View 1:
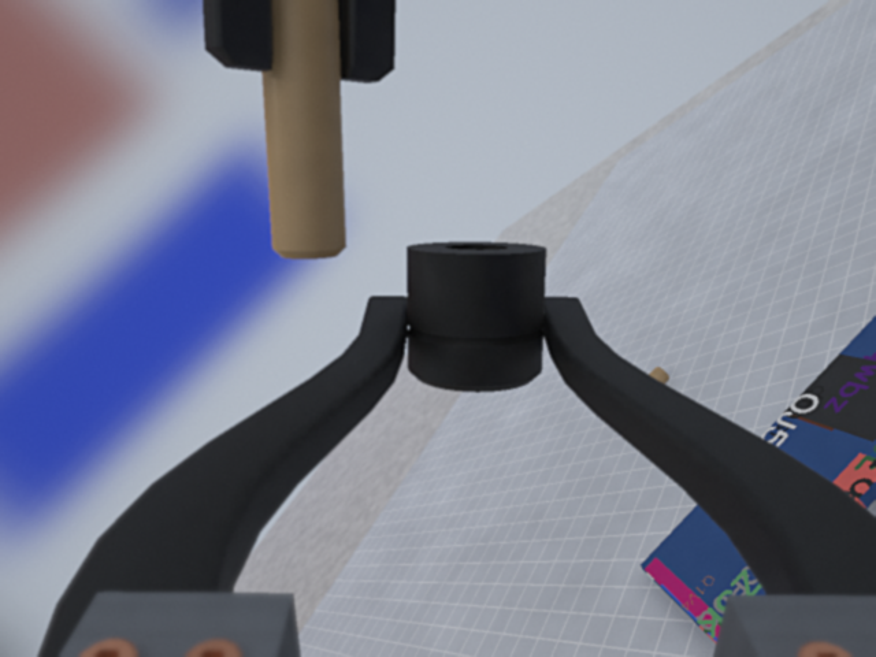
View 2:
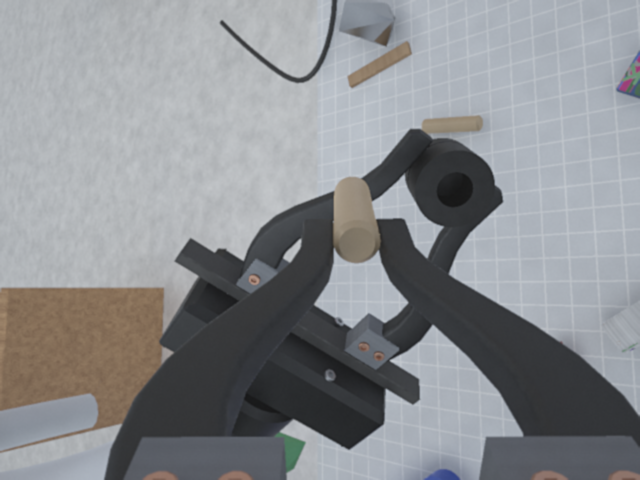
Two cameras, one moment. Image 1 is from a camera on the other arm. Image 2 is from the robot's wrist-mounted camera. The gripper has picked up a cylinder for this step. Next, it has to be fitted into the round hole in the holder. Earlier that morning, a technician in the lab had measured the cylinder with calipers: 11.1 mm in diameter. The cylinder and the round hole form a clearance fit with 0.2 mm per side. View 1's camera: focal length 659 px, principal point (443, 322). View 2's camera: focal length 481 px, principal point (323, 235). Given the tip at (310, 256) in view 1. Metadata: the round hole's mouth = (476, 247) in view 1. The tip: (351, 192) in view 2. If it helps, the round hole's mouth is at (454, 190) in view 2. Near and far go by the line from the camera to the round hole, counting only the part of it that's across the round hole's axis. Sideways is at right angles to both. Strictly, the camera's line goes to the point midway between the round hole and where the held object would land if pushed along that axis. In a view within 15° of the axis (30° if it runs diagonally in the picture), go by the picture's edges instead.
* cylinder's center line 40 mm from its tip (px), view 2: (356, 238)
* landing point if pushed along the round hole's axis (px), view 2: (351, 192)
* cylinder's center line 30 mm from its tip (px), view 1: (300, 46)
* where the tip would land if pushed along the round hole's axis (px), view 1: (310, 257)
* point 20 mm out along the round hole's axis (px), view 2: (472, 209)
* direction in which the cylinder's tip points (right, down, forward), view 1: [0.01, 0.98, 0.21]
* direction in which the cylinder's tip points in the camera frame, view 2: [0.03, -0.36, 0.93]

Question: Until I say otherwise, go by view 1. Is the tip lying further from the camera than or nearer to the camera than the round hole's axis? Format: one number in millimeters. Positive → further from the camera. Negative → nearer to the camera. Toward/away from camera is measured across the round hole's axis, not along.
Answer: -17.8

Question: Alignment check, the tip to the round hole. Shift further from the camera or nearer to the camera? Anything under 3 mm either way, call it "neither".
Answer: further
